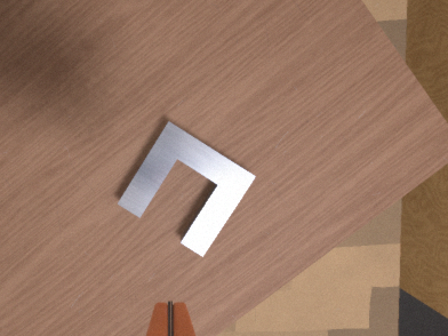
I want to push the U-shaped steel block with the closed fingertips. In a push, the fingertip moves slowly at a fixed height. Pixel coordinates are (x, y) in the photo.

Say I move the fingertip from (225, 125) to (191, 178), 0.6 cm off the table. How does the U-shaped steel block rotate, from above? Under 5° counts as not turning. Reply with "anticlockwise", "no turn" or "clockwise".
no turn
